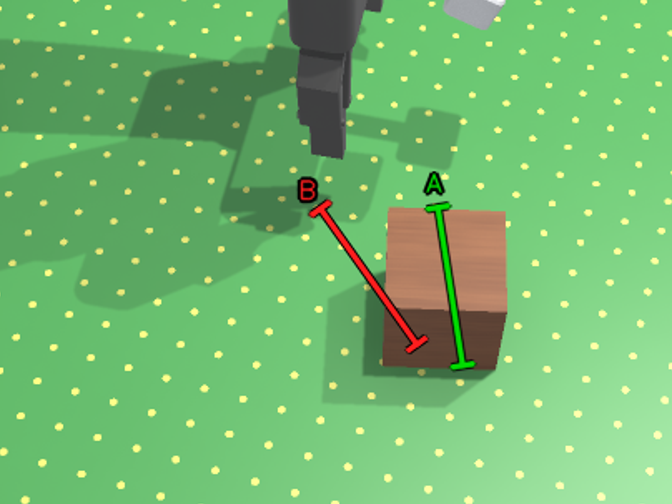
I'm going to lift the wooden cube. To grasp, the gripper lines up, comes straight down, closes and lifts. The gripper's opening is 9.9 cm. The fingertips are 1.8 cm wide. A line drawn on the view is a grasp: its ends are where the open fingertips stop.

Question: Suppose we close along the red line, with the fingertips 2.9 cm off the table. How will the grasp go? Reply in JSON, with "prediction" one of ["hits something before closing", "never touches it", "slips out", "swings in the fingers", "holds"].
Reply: {"prediction": "hits something before closing"}
